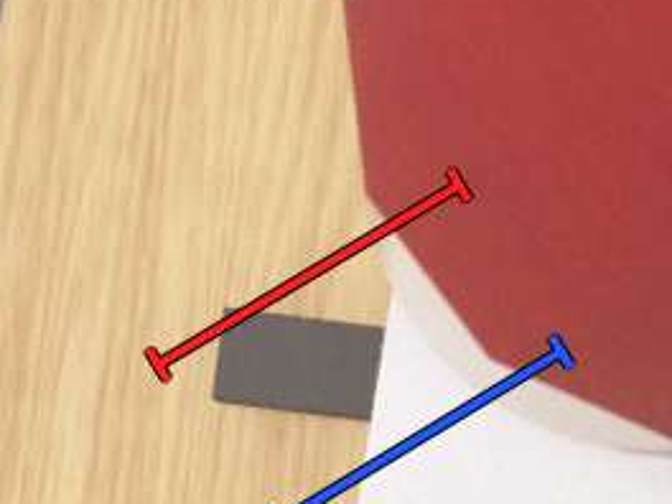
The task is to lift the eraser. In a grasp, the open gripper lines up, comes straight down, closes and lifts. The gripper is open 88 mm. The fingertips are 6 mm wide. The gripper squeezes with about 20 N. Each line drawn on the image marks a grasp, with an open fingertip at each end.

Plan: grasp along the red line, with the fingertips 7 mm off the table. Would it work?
No.
